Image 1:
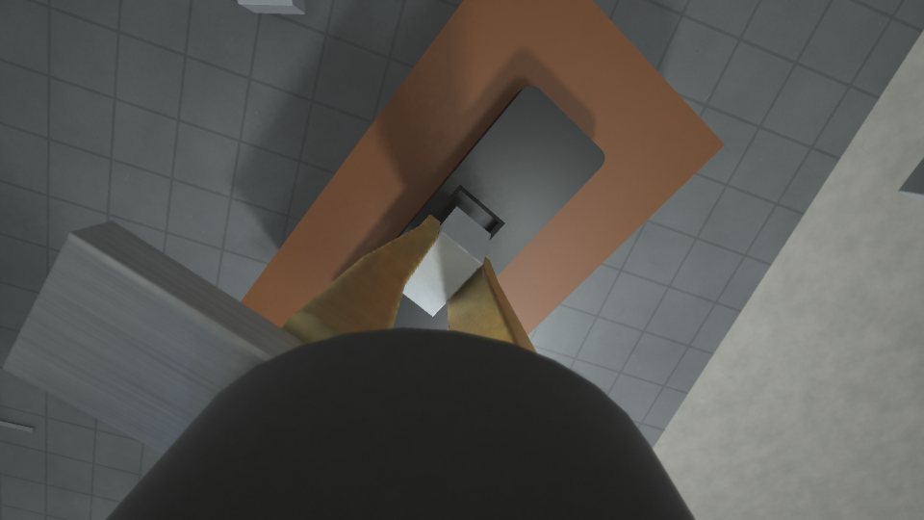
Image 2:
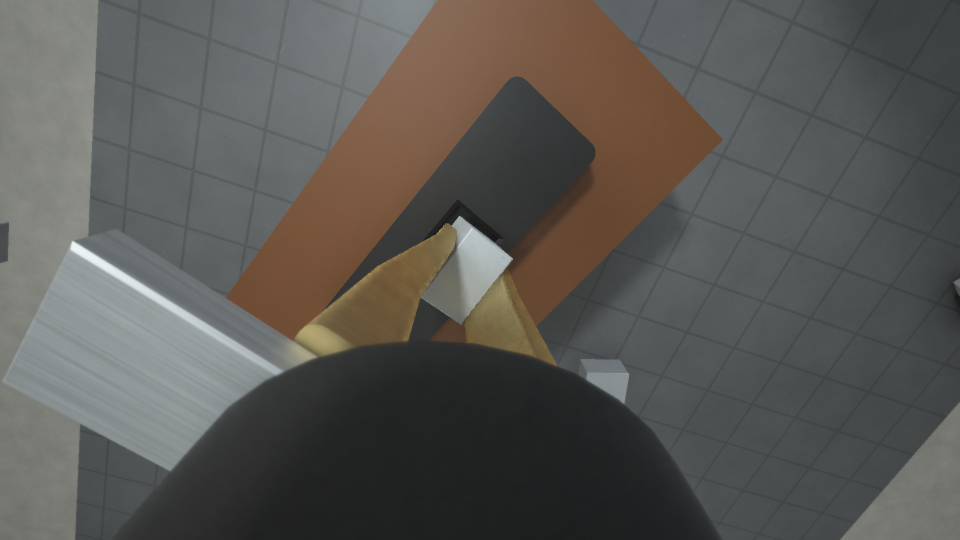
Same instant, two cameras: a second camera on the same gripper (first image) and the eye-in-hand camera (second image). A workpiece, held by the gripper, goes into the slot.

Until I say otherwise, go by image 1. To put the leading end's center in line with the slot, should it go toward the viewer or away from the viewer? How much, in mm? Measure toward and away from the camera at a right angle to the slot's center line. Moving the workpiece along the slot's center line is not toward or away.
1.0 mm toward
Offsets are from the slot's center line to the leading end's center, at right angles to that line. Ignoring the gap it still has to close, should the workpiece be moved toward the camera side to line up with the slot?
Yes
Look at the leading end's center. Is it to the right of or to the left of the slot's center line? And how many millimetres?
1.1 mm left
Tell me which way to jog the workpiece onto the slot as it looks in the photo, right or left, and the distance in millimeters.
Right, 1.1 millimeters
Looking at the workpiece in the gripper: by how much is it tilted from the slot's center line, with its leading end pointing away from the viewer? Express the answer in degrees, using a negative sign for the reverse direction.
-4.4
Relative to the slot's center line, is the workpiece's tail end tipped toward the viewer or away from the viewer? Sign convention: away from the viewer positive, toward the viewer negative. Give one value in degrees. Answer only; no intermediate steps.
4.4
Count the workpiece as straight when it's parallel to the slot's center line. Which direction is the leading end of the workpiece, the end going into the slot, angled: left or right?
right
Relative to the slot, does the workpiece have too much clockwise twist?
No.
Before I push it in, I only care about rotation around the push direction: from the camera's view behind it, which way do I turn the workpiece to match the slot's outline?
Clockwise
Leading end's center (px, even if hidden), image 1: (452, 244)
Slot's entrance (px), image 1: (455, 235)
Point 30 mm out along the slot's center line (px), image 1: (455, 256)
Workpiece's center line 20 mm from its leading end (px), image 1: (443, 262)
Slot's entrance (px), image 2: (453, 251)
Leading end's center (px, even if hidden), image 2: (455, 256)
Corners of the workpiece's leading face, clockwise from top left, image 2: (459, 217), (491, 242), (450, 294), (417, 271)
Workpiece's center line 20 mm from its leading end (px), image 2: (461, 269)
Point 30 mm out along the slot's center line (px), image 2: (449, 274)
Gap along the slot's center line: 10.7 mm
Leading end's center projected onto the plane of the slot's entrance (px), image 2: (456, 249)
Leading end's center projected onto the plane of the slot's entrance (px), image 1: (452, 237)
